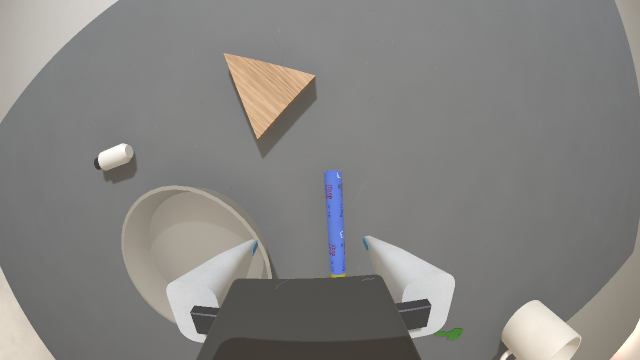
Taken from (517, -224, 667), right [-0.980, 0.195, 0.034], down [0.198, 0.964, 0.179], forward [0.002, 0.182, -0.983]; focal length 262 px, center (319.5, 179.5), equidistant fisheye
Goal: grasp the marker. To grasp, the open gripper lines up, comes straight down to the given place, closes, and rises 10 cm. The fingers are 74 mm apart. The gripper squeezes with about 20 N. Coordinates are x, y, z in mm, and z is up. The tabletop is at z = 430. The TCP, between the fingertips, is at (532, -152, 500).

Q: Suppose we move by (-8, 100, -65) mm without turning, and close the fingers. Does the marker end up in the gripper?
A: Yes.

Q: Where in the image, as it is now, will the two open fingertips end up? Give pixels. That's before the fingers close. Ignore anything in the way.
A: (302, 299) and (371, 295)

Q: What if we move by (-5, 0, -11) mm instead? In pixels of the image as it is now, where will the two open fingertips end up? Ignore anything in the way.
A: (266, 235) and (366, 232)

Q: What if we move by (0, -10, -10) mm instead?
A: (256, 224) and (358, 221)

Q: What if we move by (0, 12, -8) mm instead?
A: (263, 252) and (363, 249)

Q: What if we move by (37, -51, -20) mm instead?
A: (202, 178) and (297, 174)

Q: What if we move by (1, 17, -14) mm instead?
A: (265, 255) and (361, 252)

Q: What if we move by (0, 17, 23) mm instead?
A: (258, 280) and (373, 276)

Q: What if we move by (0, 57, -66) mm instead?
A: (285, 266) and (358, 263)

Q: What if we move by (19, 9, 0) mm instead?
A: (236, 257) and (338, 256)
